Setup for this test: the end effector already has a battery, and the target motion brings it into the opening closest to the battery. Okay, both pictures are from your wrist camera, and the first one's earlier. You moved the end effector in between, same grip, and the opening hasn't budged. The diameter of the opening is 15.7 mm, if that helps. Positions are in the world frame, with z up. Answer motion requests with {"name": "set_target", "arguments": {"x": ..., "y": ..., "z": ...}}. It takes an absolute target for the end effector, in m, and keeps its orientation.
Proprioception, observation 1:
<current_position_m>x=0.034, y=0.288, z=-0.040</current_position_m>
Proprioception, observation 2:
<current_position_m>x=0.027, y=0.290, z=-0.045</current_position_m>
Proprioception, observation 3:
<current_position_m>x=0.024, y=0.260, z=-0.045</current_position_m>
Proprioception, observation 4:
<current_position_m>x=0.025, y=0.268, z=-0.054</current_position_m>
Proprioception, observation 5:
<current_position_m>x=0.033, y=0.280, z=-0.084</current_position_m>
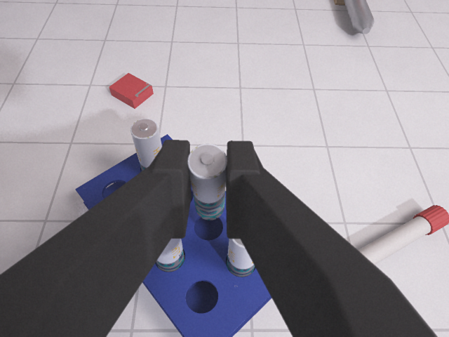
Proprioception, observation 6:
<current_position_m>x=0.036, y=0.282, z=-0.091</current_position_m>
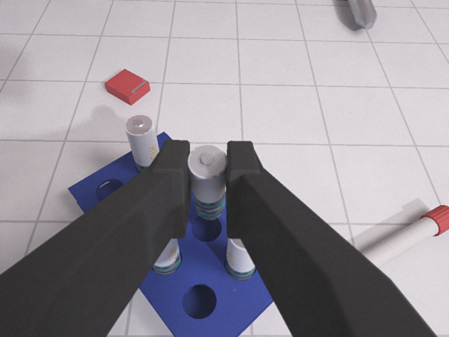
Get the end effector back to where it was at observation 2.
{"name": "set_target", "arguments": {"x": 0.027, "y": 0.290, "z": -0.045}}
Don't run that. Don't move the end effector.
{"name": "set_target", "arguments": {"x": 0.036, "y": 0.282, "z": -0.091}}
